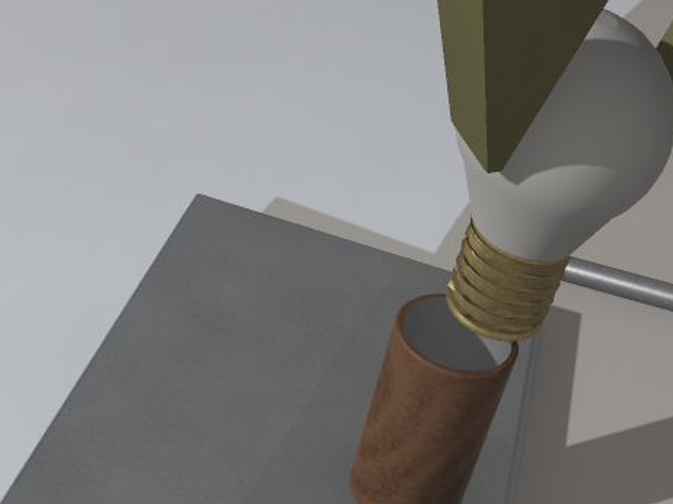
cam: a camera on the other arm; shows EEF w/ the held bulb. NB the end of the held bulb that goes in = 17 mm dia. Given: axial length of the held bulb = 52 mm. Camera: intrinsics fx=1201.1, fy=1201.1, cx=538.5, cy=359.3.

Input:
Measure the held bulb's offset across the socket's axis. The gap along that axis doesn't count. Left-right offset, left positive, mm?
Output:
-4.2 mm
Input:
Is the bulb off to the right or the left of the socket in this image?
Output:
The right
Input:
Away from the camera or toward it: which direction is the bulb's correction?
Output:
Toward the camera.
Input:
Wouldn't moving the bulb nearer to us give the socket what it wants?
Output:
Yes
